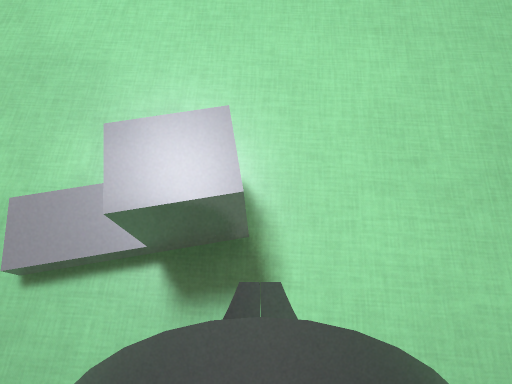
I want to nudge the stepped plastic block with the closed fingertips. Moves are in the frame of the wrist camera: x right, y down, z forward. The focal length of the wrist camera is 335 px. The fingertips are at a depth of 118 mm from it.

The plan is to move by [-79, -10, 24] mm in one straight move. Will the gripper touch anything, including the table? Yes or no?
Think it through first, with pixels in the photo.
Path of the gripper's tip: [260, 294] to [71, 253]
Height above the table: 38 mm to 21 mm
Nothing is in the way.
Answer: No
